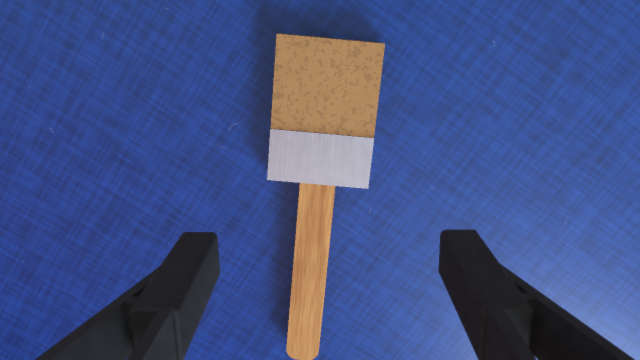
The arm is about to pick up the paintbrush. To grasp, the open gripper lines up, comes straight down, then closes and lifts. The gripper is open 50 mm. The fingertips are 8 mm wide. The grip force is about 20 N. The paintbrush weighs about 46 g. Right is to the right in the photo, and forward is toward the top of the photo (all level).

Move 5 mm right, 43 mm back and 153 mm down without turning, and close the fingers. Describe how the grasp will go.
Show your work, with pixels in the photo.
Open fingertips: [287, 209] and [383, 208]
Their height above the table: 6 mm
Way in: clear.
The fingers overlap it by 6 mm from their tips.
Width at the pads: 18 mm
Once gripped, the pads press on it head-on.
Weight: about 46 g
Center of mass: [318, 175], 19 mm horizontally from the middle of where it's gripped
The pads can hold that.
Answer: It's held firmly, and lifts cleanly.
